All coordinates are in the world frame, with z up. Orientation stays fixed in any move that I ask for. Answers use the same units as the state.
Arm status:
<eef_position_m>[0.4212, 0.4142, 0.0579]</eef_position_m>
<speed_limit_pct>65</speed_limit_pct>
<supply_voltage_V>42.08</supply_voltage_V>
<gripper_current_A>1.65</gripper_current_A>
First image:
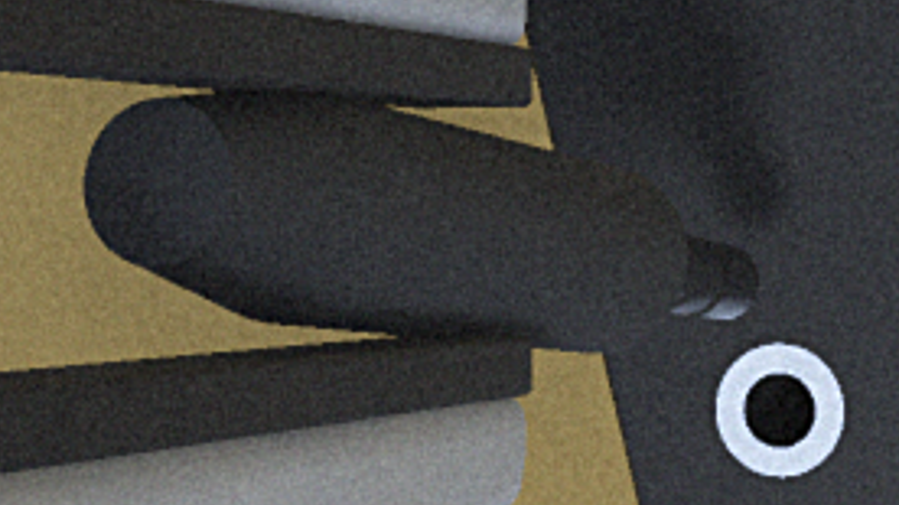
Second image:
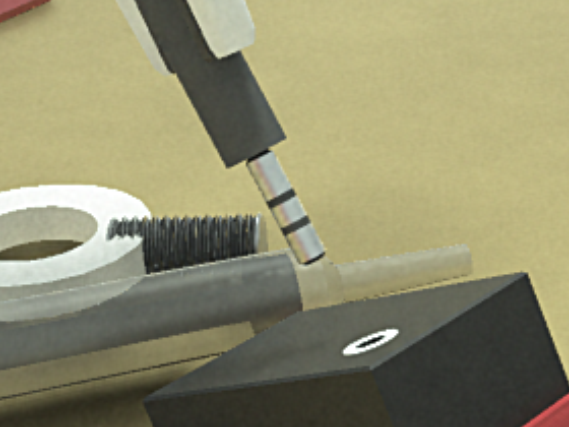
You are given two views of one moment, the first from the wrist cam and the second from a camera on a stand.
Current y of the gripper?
0.4142 m
